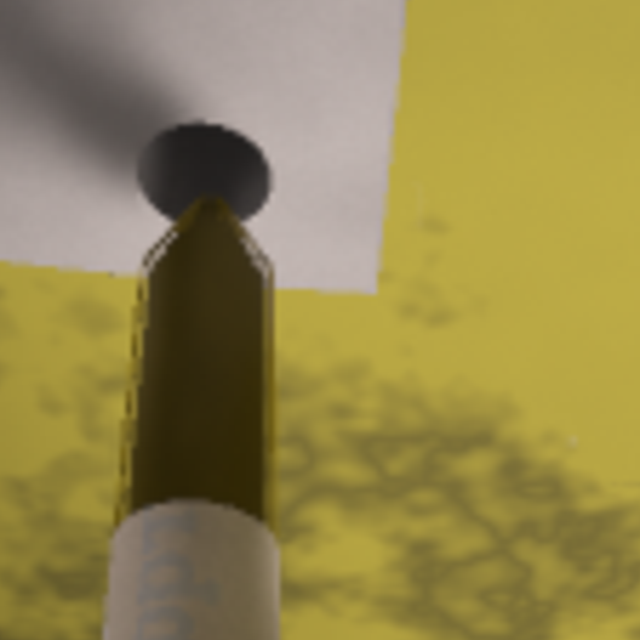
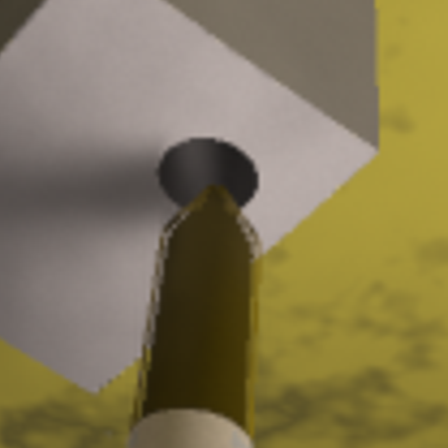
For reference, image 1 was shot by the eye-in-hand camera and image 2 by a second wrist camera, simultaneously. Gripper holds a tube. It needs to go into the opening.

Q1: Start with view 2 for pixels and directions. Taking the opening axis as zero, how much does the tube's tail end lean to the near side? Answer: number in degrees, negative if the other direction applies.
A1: 2
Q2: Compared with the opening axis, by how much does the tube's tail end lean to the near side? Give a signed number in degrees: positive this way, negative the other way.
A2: 2
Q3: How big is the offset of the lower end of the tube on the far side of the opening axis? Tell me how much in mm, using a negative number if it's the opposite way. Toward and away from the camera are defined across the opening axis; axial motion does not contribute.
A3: -0.3
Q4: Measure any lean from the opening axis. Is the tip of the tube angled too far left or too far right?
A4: Too far left
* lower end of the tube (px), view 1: [210, 206]
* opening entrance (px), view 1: [204, 177]
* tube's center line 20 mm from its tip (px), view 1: [203, 351]
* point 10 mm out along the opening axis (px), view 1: [194, 242]
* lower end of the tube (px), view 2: [215, 193]
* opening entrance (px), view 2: [208, 177]
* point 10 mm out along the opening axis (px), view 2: [199, 228]
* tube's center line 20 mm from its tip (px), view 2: [204, 300]
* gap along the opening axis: 3.2 mm
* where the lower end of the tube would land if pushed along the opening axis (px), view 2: [218, 177]
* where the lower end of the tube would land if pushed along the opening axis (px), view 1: [213, 186]
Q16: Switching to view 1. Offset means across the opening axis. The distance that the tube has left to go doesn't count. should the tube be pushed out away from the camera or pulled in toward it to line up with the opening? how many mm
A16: pulled in toward the camera, 0.9 mm
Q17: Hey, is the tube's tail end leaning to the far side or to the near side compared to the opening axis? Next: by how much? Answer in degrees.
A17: 1° to the far side
